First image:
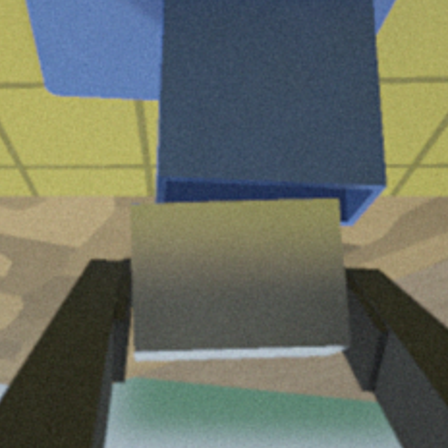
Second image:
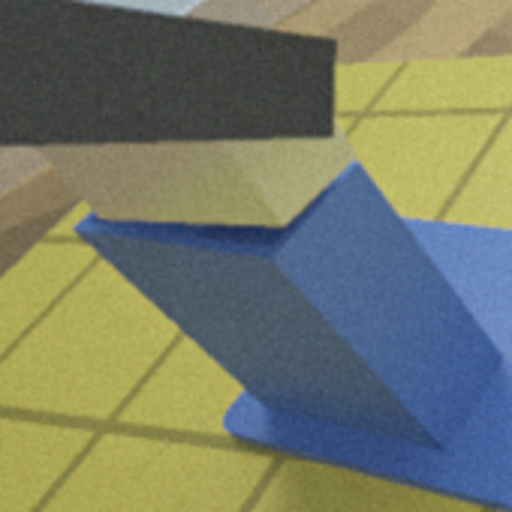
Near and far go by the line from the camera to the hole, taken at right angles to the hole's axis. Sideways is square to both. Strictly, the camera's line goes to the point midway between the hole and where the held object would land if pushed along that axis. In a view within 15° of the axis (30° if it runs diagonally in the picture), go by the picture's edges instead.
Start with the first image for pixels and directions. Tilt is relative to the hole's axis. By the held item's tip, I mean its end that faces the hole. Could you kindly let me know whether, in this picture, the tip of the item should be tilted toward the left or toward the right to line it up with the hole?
The tip should be tilted toward the right.
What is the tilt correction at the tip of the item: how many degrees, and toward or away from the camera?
6° away from the camera
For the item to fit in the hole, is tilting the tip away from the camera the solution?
Yes
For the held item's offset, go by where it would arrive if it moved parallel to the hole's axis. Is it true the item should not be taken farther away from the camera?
No
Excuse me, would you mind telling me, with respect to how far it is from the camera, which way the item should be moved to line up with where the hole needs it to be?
Farther from the camera
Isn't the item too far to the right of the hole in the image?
No
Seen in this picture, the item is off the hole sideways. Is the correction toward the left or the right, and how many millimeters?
Toward the right, 6.0 mm
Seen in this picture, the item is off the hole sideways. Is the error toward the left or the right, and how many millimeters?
Toward the left, 6.0 mm
